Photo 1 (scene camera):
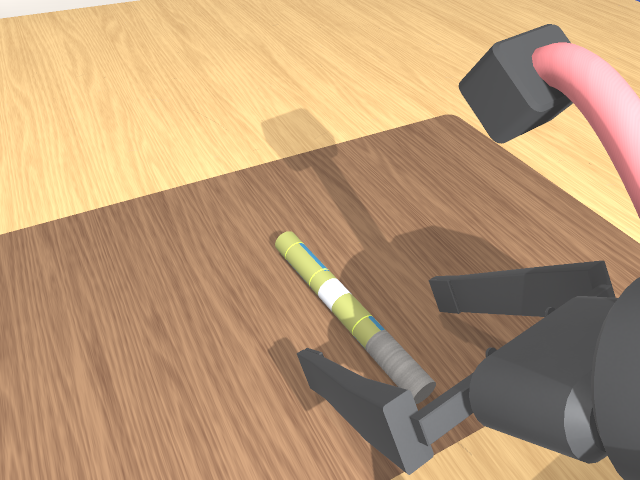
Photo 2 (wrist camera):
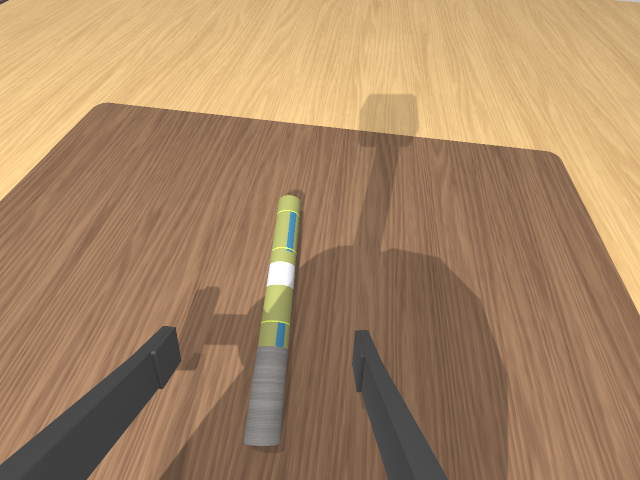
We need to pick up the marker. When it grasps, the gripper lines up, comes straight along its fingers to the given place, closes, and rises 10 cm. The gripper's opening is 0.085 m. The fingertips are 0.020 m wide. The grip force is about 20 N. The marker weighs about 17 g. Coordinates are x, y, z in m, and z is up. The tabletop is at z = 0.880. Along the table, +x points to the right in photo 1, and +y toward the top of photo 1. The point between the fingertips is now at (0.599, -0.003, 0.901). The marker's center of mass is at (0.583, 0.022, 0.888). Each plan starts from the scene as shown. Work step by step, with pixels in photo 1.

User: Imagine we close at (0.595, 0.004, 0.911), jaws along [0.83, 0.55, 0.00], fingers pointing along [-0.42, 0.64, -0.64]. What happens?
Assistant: Open fingertips: (305, 340) and (429, 276)
Their height above the table: 0.031 m
Way in: clear.
Between the pads: nothing. They close 0.009 m to the side of it.
Answer: The fingers miss it, and close on air.

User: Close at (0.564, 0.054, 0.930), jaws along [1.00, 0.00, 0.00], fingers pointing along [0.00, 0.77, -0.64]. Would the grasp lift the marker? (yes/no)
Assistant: Open fingertips: (244, 218) and (388, 221)
Their height above the table: 0.050 m
Way in: clear.
Between the pads: nothing. They close 0.034 m to the side of it.
Answer: no

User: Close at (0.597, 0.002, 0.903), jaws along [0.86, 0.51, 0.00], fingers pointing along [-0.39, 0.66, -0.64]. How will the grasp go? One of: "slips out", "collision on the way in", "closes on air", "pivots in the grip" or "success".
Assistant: Open fingertips: (307, 350) and (433, 290)
Their height above the table: 0.023 m
Way in: clear.
The fingers overlap it by 0.001 m from their tips.
They meet a corner or a slope.
That's too steep for friction to hold.
Answer: slips out

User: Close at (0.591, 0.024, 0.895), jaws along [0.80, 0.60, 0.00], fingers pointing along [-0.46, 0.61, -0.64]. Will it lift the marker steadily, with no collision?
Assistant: Open fingertips: (301, 330) and (411, 268)
Their height above the table: 0.015 m
Way in: clear.
The fingers overlap it by 0.013 m from their tips.
Width at the pads: 0.015 m
Once gripped, the pads press on it head-on.
Weight: about 17 g
Center of mass: (345, 307)
The pads can hold that.
Answer: Yes.

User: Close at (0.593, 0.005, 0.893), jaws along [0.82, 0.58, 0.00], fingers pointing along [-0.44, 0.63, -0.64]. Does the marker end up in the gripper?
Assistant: Open fingertips: (303, 360) and (419, 294)
Their height above the table: 0.013 m
Way in: clear.
The fingers overlap it by 0.017 m from their tips.
Width at the pads: 0.015 m
Once gripped, the pads press on it head-on.
Weight: about 17 g
Center of mass: (345, 307)
The pads can hold that.
Answer: Yes
